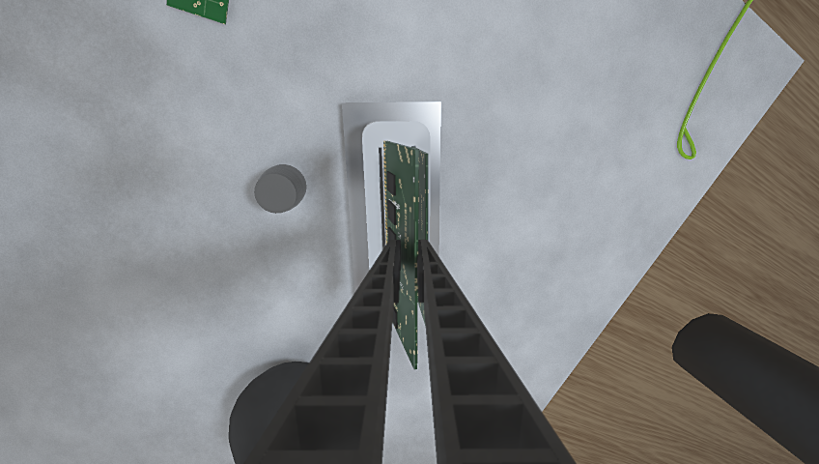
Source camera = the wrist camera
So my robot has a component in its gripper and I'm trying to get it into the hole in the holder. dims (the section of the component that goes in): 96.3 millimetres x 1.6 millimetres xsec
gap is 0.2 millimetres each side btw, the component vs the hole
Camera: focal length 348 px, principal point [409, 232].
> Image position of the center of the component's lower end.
[387, 232]
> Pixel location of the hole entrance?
[383, 224]
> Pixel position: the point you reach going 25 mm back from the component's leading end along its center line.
[399, 248]
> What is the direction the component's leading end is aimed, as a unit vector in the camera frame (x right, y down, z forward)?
[-0.29, -0.30, 0.91]
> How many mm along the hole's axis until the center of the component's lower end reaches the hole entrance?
37 mm
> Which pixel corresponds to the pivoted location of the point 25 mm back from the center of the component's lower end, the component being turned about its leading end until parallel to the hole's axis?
[390, 249]
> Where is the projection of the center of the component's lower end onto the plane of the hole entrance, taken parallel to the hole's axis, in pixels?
[382, 215]
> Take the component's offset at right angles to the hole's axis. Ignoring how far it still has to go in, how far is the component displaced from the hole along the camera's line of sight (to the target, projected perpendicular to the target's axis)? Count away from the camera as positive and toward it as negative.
-6 mm
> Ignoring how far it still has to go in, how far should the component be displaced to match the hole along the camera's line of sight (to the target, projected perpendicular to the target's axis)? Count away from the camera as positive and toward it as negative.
+6 mm
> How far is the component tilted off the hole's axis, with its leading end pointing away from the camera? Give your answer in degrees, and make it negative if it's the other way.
-2
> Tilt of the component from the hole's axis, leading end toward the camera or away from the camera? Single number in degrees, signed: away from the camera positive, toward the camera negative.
-2
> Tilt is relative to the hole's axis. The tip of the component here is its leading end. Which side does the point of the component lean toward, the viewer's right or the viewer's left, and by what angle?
The viewer's left, 9°
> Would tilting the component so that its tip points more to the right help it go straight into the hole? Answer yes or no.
yes
